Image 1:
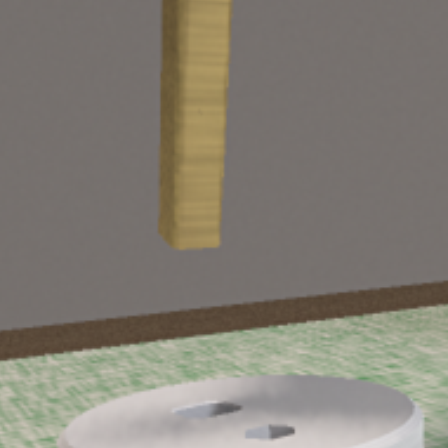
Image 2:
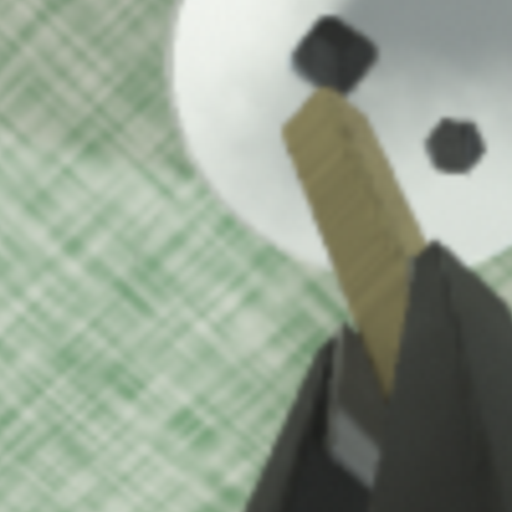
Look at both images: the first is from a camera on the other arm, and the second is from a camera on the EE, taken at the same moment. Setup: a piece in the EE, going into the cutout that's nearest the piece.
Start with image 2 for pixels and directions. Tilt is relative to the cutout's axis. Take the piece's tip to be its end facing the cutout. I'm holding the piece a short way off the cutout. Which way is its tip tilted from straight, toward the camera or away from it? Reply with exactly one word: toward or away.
toward

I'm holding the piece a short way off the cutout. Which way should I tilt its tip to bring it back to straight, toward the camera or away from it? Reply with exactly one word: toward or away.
away

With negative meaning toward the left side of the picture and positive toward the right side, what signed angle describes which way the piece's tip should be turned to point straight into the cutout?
+15.2°

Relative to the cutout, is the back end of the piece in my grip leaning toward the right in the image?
Yes

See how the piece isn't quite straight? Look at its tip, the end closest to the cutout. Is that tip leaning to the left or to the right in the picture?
Left
